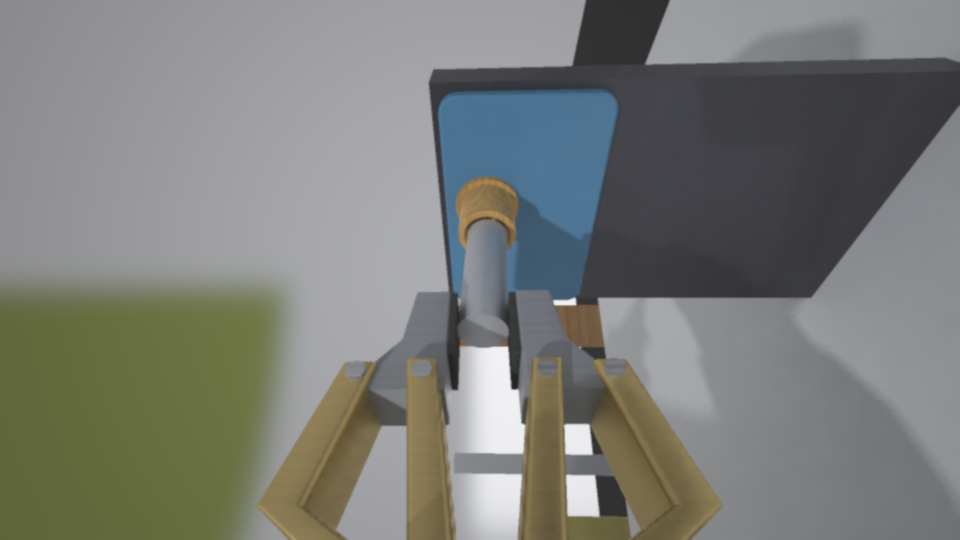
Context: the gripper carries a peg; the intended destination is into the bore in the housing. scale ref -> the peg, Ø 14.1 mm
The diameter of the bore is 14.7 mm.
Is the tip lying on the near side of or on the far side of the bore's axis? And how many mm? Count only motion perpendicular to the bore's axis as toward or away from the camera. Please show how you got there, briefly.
Tip at [487, 235], bore at [487, 235]
Gap along the axis ≈ 1.4 mm
Pushed straight in, it lands at [487, 233]
Its miss has a component of 2.1 px to the near side
Scale that way ≈ 2.2 px/mm
Offset = 2.1 / 2.2 = 1.0 mm
Final answer: Near side, 1.0 mm
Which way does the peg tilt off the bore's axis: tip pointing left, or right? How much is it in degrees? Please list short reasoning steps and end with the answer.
Tip at [487, 235]
30 mm back along its center line: [484, 293]
If it were straight, that would be at [487, 295]
The difference has a component of 2.9 px left
At about 3.3 px/mm, that's 2.9 / 3.3 = 0.9 mm
Its back end leans asin(0.9 / 30) = 2° that way, so its tip points right
Final answer: Right, 2°
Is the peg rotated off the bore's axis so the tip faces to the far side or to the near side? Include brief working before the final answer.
Tip at [487, 235]
30 mm back along its center line: [484, 293]
If it were straight, that would be at [487, 295]
The difference has a component of 1.9 px to the near side
At about 2.31 px/mm, that's 1.9 / 2.31 = 0.8 mm
Its back end leans asin(0.8 / 30) = 2° that way, so its tip points to the far side
Final answer: Far side
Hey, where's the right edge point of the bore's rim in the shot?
[507, 235]
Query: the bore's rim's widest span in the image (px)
40 px
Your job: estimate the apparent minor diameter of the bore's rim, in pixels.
32 px
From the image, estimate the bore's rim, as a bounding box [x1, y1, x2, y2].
[467, 219, 507, 251]
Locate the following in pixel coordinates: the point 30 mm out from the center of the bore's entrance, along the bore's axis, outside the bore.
[487, 294]
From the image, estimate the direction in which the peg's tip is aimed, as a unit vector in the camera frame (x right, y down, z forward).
[0.05, -0.64, 0.76]
